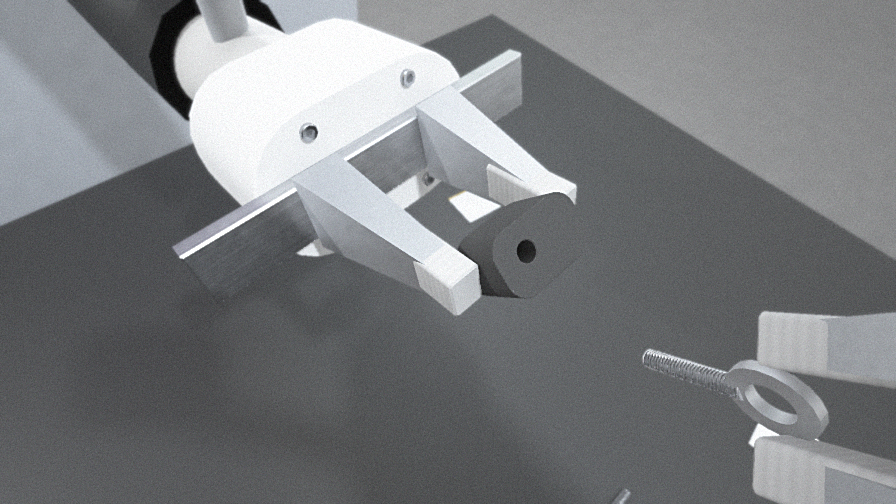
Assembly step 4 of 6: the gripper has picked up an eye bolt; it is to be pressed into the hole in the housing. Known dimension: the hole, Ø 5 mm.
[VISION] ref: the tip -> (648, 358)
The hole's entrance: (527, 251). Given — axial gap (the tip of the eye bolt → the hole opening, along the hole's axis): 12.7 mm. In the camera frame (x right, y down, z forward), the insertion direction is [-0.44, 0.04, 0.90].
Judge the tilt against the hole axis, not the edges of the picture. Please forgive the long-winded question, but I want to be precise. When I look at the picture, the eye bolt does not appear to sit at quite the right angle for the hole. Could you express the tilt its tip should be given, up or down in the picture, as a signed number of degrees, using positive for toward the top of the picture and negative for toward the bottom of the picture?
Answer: -6°
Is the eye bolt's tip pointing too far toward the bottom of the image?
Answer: No
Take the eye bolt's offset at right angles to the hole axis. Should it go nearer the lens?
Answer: Yes
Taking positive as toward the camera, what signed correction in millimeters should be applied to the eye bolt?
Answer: +23 mm
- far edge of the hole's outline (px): (536, 252)
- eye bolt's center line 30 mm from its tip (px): (808, 410)
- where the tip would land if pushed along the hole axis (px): (604, 349)
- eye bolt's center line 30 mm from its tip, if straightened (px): (809, 388)
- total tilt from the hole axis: 6°
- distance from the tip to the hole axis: 31 mm
